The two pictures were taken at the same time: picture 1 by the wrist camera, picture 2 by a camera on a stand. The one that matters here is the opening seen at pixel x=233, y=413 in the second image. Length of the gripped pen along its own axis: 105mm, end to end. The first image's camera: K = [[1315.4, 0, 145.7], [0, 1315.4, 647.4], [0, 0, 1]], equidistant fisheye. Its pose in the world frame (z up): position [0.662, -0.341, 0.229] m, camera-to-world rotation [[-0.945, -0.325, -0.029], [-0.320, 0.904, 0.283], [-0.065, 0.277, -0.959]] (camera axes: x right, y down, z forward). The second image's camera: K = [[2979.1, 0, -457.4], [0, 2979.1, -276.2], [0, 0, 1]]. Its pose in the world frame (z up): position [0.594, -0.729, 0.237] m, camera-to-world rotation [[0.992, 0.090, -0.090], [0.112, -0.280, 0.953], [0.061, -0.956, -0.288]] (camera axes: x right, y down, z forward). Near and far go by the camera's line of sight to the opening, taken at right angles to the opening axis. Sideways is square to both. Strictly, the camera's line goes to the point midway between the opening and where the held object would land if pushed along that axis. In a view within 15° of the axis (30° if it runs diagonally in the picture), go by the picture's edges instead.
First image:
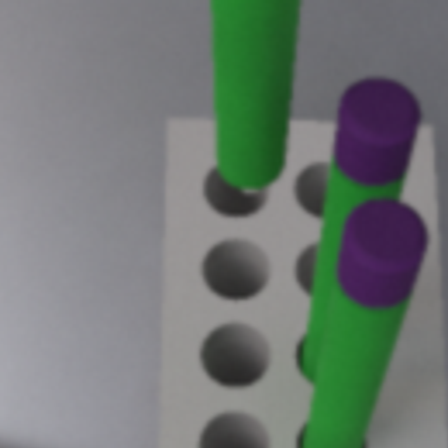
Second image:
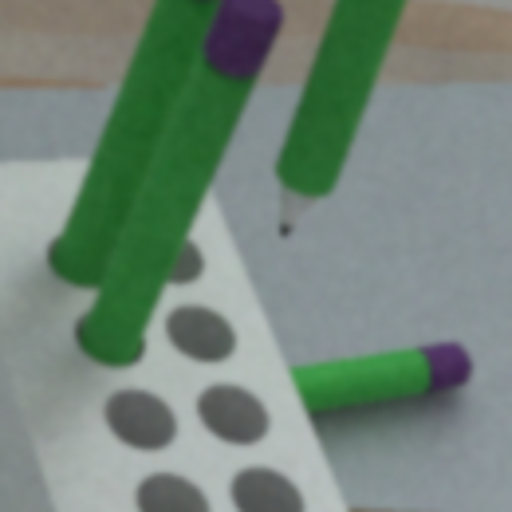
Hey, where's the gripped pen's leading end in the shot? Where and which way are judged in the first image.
(250, 192)
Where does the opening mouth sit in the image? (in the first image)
(236, 269)
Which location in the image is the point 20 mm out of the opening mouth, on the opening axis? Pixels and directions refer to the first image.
(236, 208)
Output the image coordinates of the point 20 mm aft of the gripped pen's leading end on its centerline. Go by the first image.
(252, 126)
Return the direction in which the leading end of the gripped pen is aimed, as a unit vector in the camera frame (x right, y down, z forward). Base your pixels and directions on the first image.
[0.06, 0.04, 1.00]
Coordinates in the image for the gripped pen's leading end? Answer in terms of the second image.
(283, 235)
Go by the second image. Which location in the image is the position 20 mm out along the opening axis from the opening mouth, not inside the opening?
(275, 326)
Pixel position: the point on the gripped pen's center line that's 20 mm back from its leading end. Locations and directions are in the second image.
(323, 126)
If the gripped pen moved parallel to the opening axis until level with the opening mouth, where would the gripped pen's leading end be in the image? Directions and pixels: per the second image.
(211, 386)
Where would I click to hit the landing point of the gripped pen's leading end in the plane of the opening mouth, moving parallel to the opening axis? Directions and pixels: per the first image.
(246, 298)
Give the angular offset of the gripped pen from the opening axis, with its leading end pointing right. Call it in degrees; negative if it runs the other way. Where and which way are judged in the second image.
4
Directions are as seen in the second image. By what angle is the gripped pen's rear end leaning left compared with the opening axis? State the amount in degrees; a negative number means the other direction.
4
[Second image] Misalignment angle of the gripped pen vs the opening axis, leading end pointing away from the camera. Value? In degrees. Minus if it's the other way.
-5
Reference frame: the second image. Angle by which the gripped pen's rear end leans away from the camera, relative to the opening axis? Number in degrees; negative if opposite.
5
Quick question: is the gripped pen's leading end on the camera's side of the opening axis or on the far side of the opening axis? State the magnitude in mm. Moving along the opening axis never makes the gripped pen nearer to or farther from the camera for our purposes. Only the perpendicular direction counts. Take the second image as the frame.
2.8 mm to the far side
